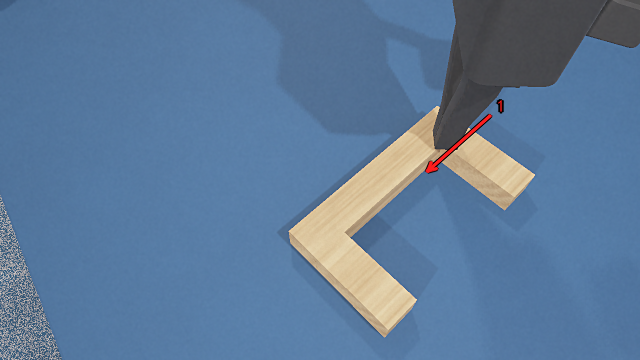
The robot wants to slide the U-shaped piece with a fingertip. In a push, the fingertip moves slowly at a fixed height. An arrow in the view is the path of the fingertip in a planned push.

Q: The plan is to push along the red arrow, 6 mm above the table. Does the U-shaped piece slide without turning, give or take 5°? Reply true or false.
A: true
